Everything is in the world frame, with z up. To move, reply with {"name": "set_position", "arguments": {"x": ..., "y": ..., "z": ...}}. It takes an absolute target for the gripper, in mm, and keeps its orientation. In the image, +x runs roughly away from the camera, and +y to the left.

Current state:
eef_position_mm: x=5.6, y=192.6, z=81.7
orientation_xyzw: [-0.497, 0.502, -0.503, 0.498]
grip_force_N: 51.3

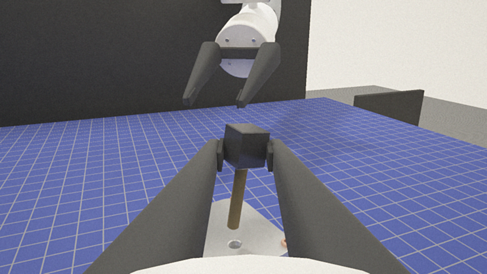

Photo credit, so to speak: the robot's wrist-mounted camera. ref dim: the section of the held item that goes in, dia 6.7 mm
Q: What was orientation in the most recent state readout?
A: [-0.497, 0.502, -0.503, 0.498]

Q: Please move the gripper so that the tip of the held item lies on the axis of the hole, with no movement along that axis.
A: {"name": "set_position", "arguments": {"x": 5.4, "y": 191.5, "z": 81.7}}

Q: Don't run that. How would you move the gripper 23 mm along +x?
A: {"name": "set_position", "arguments": {"x": 28.6, "y": 192.6, "z": 81.7}}
